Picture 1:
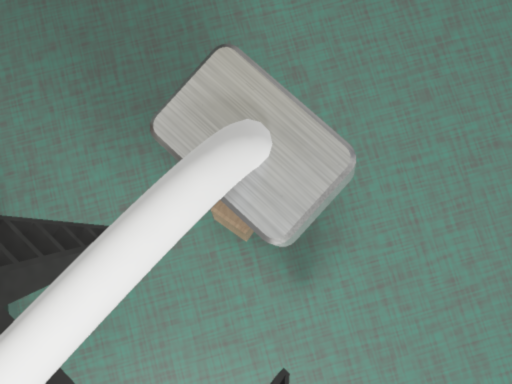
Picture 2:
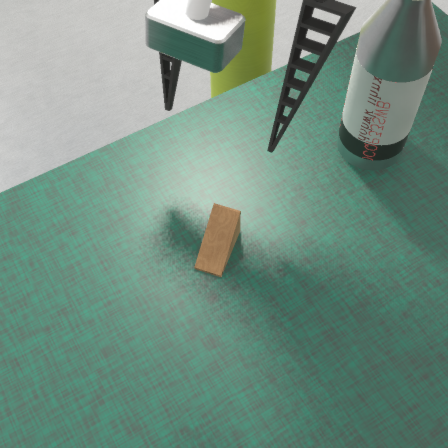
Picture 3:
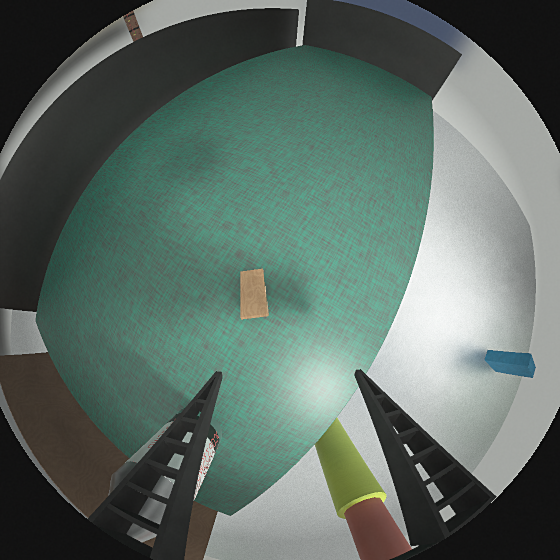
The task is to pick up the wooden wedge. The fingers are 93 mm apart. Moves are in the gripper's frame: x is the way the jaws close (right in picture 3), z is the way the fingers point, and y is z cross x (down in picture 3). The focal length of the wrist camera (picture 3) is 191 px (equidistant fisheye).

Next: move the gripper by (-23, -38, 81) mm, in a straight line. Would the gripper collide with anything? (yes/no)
no

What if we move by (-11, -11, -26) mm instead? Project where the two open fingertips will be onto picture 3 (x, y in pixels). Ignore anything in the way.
(190, 388) and (355, 390)

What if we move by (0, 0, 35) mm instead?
(231, 346) and (341, 345)

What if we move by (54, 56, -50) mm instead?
(300, 471) and (411, 445)

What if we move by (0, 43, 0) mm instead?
(230, 409) and (342, 407)

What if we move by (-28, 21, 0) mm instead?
(192, 389) and (313, 395)

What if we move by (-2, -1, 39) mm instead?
(230, 342) and (338, 342)
